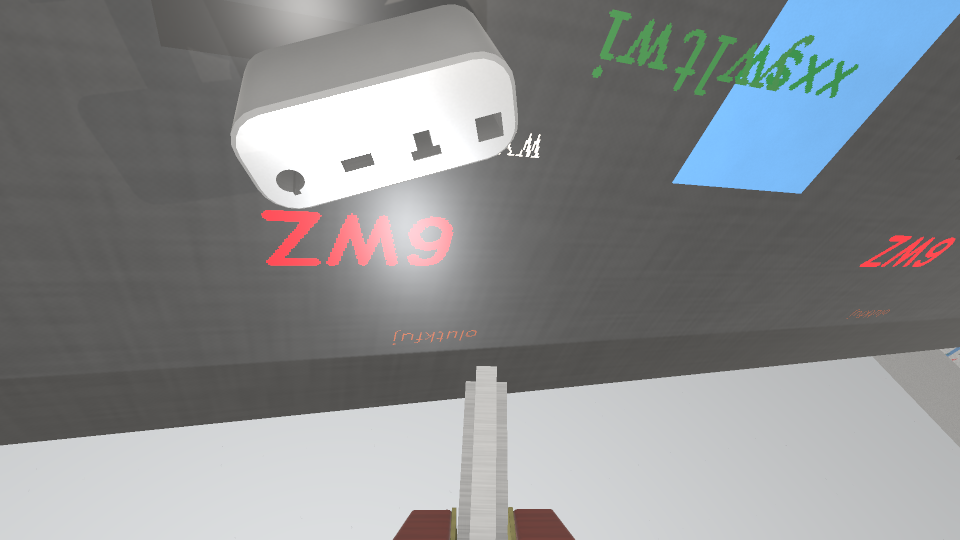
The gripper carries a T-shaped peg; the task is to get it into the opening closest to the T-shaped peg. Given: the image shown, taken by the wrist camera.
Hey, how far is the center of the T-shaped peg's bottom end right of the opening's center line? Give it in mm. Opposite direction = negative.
-2

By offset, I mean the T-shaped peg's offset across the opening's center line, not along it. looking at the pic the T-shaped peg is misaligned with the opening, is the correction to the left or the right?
to the right

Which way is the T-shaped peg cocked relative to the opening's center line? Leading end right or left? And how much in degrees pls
16° right

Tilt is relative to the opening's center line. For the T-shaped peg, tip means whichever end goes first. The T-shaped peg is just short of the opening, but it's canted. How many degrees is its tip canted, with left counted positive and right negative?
-16°

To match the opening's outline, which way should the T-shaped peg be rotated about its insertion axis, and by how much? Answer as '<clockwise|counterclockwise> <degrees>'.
counterclockwise 8

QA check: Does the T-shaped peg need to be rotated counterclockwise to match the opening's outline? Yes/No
Yes
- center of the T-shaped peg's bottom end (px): (486, 376)
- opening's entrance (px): (424, 144)
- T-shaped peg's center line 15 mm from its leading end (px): (484, 463)
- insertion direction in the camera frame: [-0.24, -0.71, 0.66]
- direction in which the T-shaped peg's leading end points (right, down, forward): [0.03, -0.74, 0.67]
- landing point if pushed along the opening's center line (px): (419, 146)
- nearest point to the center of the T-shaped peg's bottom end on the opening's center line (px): (494, 374)
